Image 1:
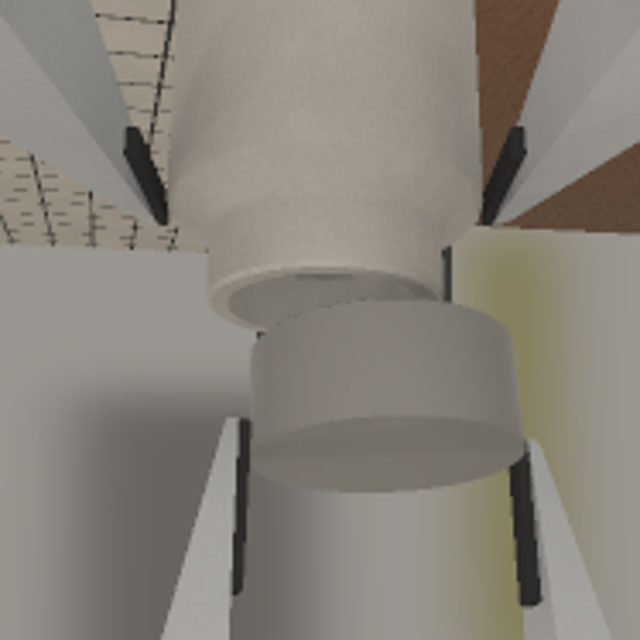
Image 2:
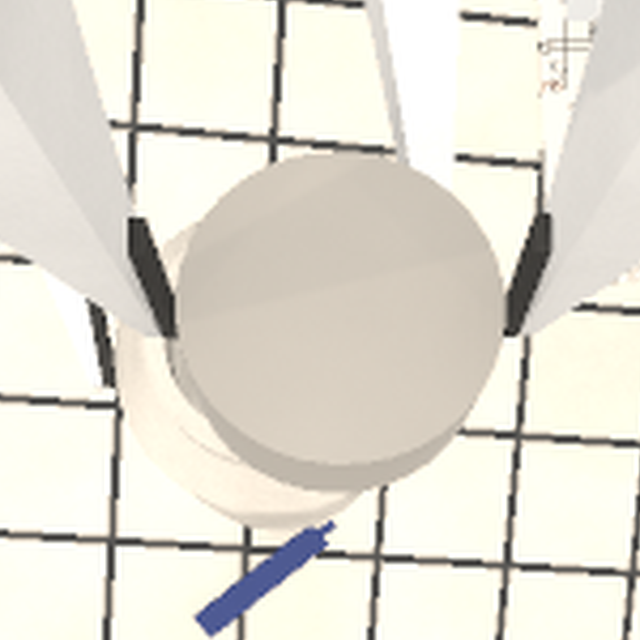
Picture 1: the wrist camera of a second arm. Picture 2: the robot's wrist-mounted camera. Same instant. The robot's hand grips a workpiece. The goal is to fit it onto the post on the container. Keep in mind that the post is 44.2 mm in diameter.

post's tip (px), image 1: [324, 307]
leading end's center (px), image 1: [380, 355]
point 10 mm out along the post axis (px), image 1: [324, 358]
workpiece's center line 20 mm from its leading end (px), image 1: [386, 456]
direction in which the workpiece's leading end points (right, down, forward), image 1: [-0.02, -0.92, 0.39]
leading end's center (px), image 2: [336, 349]
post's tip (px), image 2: [268, 336]
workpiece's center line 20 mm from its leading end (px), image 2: [341, 304]
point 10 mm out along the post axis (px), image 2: [266, 323]
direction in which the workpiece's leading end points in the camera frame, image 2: [-0.04, 0.19, 0.98]
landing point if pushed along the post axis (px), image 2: [334, 358]
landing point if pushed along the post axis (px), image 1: [380, 316]
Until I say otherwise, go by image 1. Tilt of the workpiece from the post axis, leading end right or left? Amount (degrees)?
left, 2 degrees
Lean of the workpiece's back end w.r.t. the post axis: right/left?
right
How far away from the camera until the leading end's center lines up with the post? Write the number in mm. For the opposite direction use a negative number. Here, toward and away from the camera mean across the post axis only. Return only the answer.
-6.2
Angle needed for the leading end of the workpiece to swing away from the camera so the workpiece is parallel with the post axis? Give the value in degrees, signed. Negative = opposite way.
-8
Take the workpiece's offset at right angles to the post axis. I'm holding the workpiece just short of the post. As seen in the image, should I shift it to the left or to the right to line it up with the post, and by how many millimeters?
To the left, 10.6 mm
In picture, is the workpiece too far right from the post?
Yes
